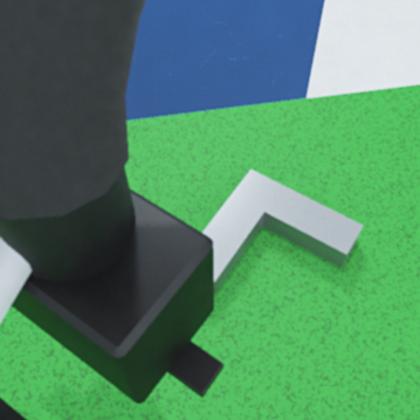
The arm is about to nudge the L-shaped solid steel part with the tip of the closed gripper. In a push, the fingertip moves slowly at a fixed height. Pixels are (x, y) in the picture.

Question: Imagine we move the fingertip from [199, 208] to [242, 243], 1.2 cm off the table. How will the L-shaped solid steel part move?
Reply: It slides, and turns counterclockwise by about 15° (seen from above).
